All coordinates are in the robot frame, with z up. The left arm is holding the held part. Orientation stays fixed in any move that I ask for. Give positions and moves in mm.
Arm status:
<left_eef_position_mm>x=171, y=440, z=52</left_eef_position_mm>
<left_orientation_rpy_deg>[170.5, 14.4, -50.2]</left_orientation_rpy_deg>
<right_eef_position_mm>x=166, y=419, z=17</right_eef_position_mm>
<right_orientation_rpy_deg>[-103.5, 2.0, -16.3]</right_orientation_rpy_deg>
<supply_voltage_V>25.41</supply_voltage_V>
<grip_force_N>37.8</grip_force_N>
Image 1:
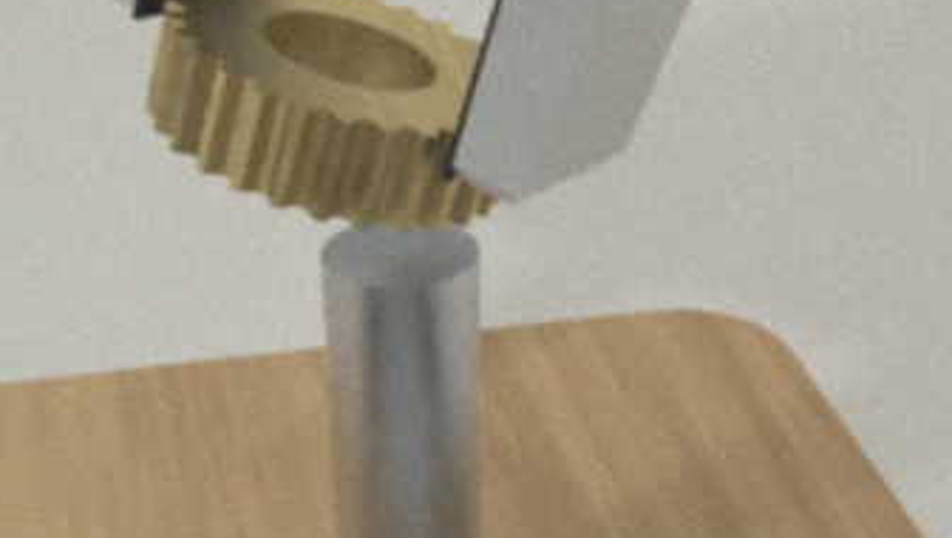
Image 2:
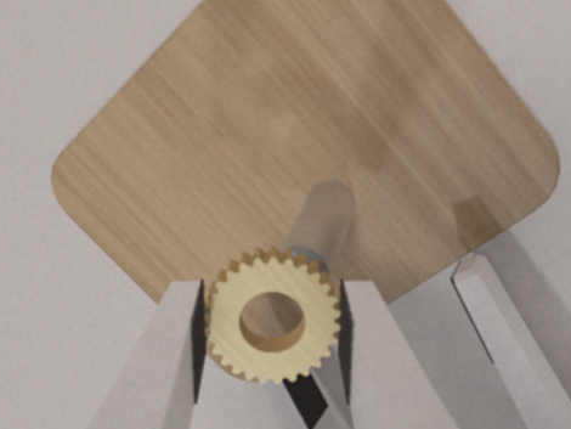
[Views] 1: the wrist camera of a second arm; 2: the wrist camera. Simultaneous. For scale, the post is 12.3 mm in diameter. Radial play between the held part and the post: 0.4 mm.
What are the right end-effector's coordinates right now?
x=166, y=419, z=17

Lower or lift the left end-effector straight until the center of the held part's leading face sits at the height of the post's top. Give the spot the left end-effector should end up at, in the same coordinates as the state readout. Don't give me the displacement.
x=171, y=440, z=43
